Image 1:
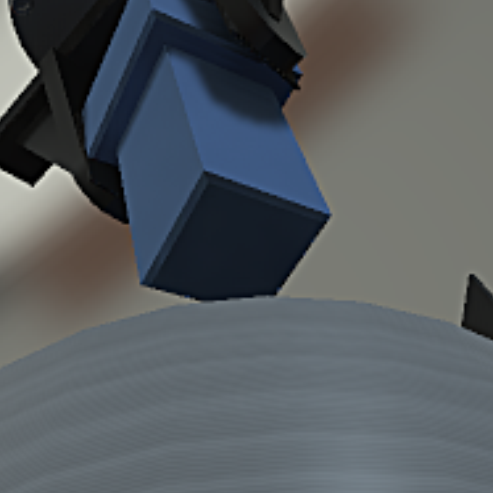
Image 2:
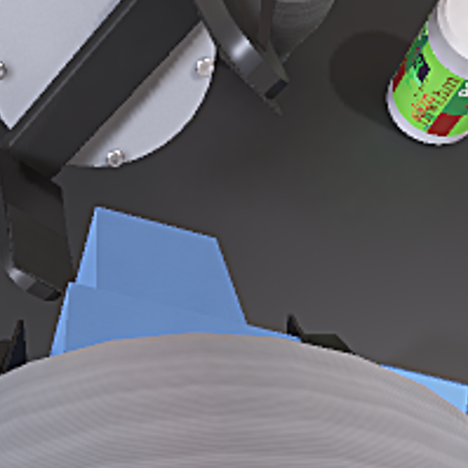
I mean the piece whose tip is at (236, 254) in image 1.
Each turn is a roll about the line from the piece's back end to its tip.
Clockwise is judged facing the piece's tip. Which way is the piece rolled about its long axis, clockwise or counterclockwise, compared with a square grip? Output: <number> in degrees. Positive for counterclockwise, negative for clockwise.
17

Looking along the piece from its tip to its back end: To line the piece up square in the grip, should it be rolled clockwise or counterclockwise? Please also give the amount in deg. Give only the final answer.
17° clockwise

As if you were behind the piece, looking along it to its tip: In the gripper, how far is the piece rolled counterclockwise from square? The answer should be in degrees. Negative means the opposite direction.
-17
